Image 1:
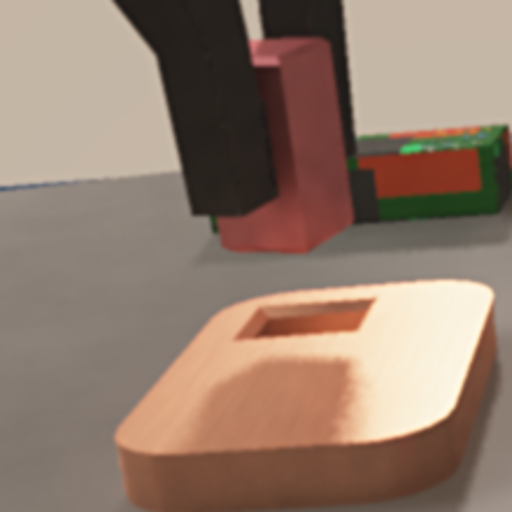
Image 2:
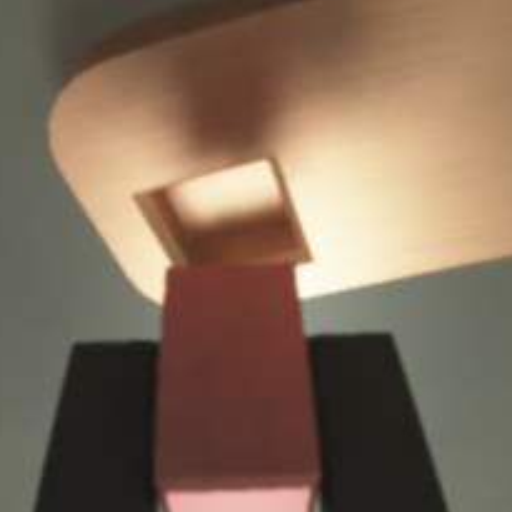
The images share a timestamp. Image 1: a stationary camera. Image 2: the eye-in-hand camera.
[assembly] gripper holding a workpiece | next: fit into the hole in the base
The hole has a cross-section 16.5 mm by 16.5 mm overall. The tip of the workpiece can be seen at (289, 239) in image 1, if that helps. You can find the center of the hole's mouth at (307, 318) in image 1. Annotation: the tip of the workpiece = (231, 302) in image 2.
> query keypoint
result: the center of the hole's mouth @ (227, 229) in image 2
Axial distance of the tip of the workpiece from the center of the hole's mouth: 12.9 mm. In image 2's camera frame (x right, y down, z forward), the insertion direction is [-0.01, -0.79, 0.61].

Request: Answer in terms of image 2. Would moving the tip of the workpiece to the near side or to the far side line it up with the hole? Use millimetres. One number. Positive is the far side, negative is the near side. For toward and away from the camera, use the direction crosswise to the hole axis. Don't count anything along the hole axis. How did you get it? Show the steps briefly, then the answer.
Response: Image 2: leading end at (231, 302), hole at (227, 229)
Image 1: leading end at (289, 239), hole at (307, 318)
Let g be the gap along the axis, d the offset away from image 2's camera, and s the offset to the right in image 2
s ≈ 0.9 mm
In image 2 it looks 9.0 mm out along the axis: 0.67 g + 0.74 d - 0.01 s = 9.0
In image 1 it looks 12.3 mm out along the axis: 0.97 g + 0.14 d - 0.21 s = 12.3
Solving: g = 12.8 mm, d = 0.6 mm
Final answer: -0.6

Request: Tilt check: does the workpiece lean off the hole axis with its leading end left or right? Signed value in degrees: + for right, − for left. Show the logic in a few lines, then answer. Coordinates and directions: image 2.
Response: Leading end at (231, 302)
20 mm back along its center line: (236, 441)
If it were straight, that would be at (227, 443)
The difference has a component of 8.7 px right
At about 9.42 px/mm, that's 8.7 / 9.42 = 0.9 mm
Its tail end leans asin(0.9 / 20) = 3° that way, so its leading end points left
Final answer: -3

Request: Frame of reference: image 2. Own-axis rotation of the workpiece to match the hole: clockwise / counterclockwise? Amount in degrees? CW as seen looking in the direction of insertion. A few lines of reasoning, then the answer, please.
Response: Across its leading end, its midline runs from (178, 304) to (284, 301)
Matched to the hole, that would run from (182, 315) to (282, 289)
So it's rolled about 18° clockwise
Final answer: counterclockwise, 18°

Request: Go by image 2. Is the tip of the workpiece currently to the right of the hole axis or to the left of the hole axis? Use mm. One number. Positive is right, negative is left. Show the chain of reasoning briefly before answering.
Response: Leading end at (231, 302), hole at (227, 229)
Gap along the axis ≈ 12.9 mm
Pushed straight in, it lands at (233, 232)
Its miss has a component of 6.9 px right
Scale that way ≈ 7.35 px/mm
Offset = 6.9 / 7.35 = 0.9 mm
Final answer: 0.9
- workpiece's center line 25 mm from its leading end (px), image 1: (264, 77)
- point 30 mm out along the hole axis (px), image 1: (279, 127)
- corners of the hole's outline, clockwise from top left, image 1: (267, 308), (366, 300), (349, 329), (244, 337)
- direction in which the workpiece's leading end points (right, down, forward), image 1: [0.11, 0.90, 0.42]
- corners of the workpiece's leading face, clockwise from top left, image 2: (174, 266), (286, 263), (282, 335), (182, 338)
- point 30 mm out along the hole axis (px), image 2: (219, 417)
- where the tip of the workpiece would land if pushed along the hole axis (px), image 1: (301, 320)

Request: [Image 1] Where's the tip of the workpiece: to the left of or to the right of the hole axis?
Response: left

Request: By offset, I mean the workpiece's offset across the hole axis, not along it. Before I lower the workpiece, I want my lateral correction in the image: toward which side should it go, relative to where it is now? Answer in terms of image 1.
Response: The right.
